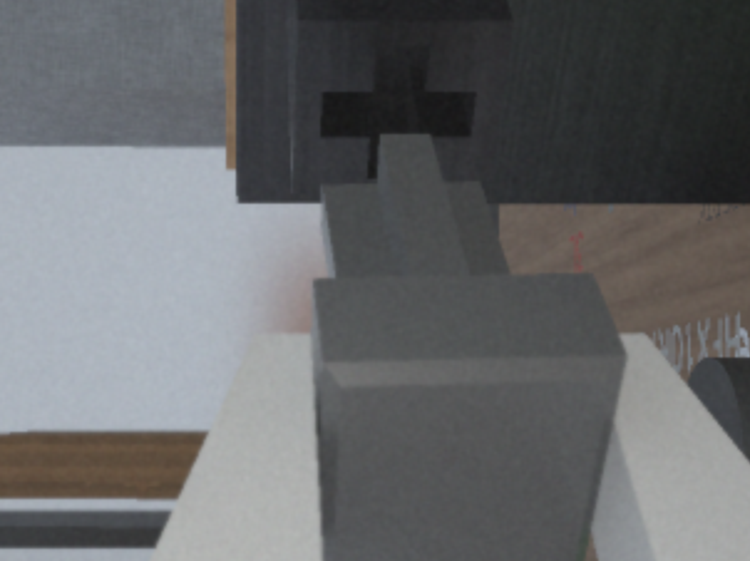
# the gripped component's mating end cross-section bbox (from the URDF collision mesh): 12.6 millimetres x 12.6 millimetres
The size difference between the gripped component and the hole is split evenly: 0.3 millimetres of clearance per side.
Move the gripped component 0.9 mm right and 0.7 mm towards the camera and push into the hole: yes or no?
No. Swing the gripped component's back end 3 degrees left and 3 degrees away from the camera, pivoting on its tip. Then make that move, and slide it straight in.

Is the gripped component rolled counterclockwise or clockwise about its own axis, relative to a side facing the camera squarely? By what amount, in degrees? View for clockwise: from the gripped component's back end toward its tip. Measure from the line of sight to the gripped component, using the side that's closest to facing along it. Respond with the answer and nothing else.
clockwise, 15 degrees
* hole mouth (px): [397, 115]
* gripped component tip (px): [399, 204]
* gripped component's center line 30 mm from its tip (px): [457, 453]
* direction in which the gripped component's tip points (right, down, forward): [-0.03, -0.61, 0.79]

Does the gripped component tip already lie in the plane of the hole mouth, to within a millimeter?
no
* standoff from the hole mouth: 12.2 mm
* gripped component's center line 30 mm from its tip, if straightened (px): [438, 476]
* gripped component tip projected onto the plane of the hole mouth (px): [388, 123]
